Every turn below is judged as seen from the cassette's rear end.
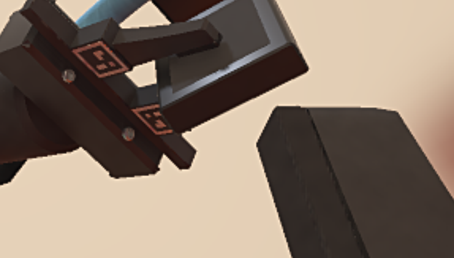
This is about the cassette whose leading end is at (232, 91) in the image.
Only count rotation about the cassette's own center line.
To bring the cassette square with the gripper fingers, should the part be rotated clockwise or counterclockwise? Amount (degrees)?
clockwise, 7°
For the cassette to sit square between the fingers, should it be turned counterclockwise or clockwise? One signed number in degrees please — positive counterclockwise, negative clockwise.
-7
